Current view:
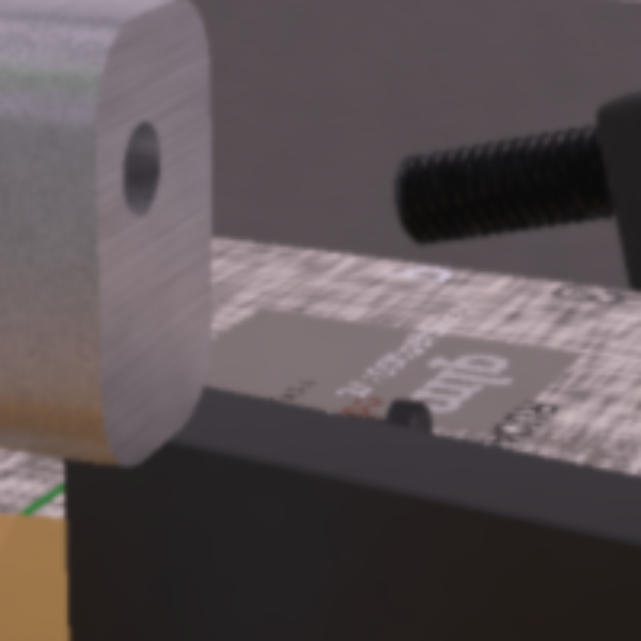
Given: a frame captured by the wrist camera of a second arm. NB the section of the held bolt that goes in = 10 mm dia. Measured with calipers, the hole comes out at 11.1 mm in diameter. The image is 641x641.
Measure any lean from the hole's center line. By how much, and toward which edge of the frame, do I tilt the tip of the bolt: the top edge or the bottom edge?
13° toward the top edge

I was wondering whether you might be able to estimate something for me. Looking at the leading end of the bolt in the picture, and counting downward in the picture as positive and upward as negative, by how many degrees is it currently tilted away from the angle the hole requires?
+13°

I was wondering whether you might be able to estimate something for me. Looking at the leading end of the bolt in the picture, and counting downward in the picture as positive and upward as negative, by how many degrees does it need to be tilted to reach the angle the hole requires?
-13°

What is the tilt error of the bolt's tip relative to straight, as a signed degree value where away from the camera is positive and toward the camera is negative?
+13°

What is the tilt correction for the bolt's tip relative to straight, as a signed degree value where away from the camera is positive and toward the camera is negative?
-13°

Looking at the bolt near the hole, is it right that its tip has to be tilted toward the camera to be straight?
Yes

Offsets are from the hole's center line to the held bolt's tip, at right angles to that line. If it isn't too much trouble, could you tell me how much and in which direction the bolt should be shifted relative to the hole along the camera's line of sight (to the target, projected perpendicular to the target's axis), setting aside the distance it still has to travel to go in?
10.4 mm away from the camera
